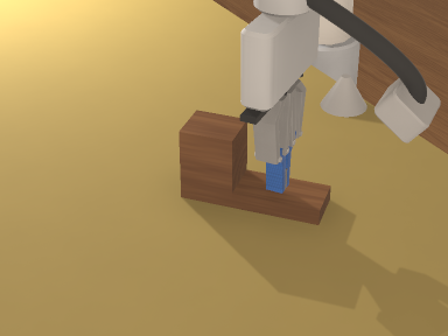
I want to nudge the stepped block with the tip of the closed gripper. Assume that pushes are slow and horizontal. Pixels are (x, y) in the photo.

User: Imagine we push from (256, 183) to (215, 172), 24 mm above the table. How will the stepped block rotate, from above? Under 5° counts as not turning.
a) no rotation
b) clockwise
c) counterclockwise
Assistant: b
